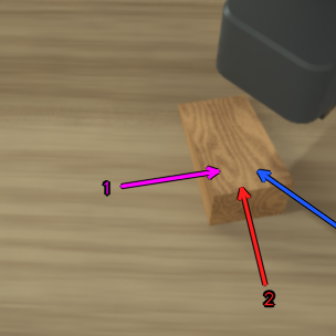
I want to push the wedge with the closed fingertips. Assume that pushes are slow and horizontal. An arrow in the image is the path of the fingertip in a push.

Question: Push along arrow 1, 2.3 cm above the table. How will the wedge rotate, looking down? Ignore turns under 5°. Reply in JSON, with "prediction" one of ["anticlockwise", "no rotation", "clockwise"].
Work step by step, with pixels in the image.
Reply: The push goes from (122, 186) to (217, 171).
In the image, it goes mostly right.
The center of mass is at (234, 163). Projected to the push's height, it's at (237, 152).
The push's line passes below the center of mass.
Pushing right, below the center of mass, turns it counterclockwise.
Answer: {"prediction": "anticlockwise"}
